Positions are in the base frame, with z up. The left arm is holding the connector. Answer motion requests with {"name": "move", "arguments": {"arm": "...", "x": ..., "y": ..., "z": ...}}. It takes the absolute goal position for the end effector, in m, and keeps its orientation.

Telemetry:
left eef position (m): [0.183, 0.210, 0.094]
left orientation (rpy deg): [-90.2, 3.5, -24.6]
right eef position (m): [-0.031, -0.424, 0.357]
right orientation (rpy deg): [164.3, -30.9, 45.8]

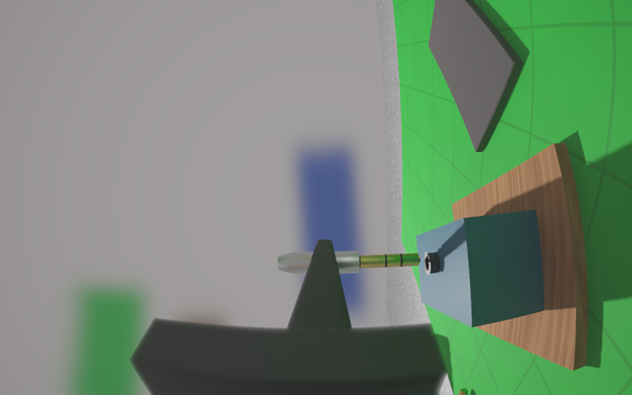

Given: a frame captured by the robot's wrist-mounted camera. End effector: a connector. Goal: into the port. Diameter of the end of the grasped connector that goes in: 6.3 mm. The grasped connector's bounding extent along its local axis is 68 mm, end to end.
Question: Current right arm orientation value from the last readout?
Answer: [164.3, -30.9, 45.8]
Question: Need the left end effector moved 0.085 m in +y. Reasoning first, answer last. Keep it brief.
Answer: Now at [0.183, 0.210, 0.094]
Move by [0.000, 0.085, 0.000]
x: 0.183 + 0.000 = 0.183
y: 0.210 + 0.085 = 0.295
z: 0.094 + 0.000 = 0.094
Answer: {"name": "move", "arguments": {"arm": "left", "x": 0.183, "y": 0.295, "z": 0.094}}
